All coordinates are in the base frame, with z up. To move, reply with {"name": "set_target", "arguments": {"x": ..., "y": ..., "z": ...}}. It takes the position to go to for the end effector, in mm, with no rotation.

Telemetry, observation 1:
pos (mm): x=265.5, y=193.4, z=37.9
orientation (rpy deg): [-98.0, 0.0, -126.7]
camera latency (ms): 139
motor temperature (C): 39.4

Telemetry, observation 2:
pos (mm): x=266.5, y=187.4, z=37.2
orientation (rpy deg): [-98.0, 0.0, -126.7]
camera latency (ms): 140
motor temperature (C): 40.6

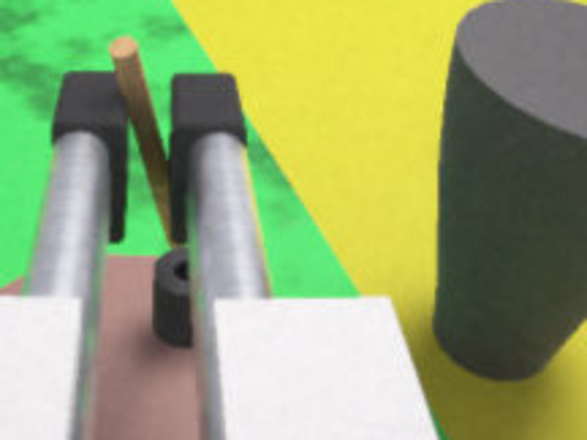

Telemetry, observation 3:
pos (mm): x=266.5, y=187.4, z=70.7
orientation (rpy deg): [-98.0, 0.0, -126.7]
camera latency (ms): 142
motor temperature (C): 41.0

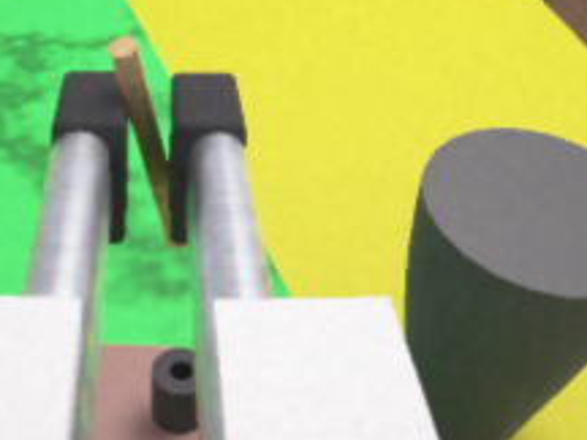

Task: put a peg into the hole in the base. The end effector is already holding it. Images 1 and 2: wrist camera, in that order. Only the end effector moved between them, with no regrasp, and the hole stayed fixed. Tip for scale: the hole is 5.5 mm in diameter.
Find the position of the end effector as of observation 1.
x=265.5, y=193.4, z=37.9
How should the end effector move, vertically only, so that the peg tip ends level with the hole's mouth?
{"name": "set_target", "arguments": {"x": 266.5, "y": 187.4, "z": 30.1}}
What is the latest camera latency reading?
142 ms
